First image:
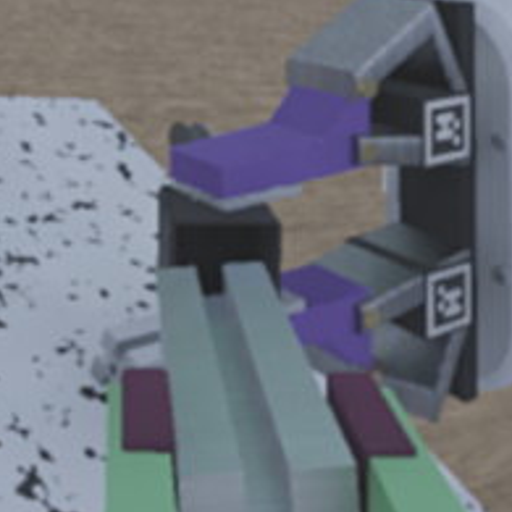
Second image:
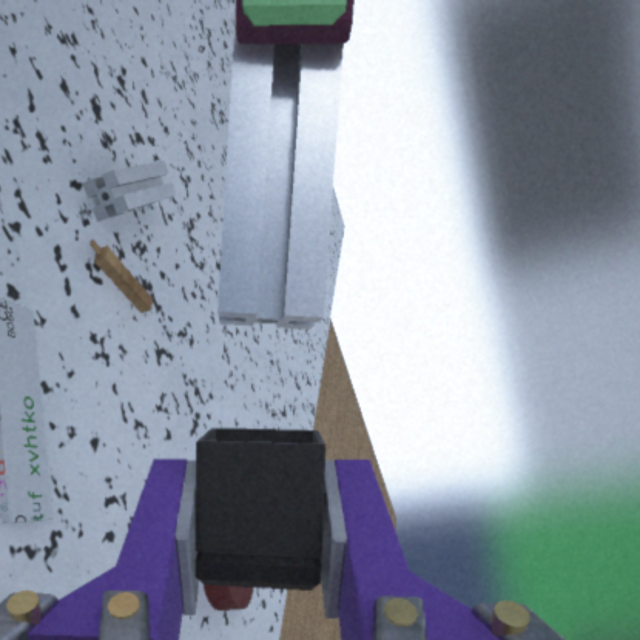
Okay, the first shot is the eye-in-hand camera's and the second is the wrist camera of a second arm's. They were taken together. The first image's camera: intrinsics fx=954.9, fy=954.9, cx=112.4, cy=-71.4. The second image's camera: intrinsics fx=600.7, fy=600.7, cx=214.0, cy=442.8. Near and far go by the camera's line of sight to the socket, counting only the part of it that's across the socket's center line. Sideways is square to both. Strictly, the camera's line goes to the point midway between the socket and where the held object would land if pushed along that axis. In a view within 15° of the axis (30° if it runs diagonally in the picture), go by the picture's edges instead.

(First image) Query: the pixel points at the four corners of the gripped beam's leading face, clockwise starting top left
(154, 269), (261, 262), (269, 370), (162, 377)

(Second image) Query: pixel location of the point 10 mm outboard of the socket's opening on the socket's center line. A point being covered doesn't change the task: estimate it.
(263, 384)

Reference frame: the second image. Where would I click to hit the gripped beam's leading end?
(267, 321)

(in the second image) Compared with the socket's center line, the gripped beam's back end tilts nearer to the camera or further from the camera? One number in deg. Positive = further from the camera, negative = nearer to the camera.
3

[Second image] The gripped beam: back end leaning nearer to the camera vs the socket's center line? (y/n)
No

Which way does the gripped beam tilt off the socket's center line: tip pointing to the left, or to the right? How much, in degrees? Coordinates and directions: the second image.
2 degrees left

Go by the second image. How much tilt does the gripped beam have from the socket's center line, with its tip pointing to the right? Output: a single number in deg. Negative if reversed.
-2

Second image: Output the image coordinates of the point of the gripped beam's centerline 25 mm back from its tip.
(275, 195)

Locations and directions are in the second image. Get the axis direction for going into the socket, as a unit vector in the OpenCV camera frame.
[-0.01, 0.99, 0.13]

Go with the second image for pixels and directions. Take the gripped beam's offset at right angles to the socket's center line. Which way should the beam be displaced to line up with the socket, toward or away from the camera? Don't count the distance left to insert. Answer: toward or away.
toward

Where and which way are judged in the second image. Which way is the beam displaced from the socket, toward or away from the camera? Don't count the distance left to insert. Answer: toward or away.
away

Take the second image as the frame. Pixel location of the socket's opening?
(262, 435)

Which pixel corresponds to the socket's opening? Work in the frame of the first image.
(225, 275)

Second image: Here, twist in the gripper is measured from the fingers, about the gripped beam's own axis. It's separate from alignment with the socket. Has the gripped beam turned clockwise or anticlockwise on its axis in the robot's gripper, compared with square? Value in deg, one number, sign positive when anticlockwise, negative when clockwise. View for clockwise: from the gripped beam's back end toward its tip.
5

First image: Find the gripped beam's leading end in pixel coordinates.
(212, 319)

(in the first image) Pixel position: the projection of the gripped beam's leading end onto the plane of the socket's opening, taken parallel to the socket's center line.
(195, 274)

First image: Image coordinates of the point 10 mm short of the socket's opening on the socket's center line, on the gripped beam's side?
(234, 293)

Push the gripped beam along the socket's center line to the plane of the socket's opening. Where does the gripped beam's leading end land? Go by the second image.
(264, 431)

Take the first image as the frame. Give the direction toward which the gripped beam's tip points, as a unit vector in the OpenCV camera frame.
[0.01, 0.03, 1.00]

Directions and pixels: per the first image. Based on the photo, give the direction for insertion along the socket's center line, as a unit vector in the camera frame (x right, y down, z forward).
[-0.05, -0.01, 1.00]

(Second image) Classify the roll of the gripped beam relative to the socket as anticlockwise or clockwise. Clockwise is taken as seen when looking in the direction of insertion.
Anticlockwise

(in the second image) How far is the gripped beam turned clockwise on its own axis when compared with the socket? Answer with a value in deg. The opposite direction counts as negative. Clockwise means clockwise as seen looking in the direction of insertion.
-5

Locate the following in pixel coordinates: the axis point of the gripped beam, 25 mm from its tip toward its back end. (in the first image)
(227, 379)
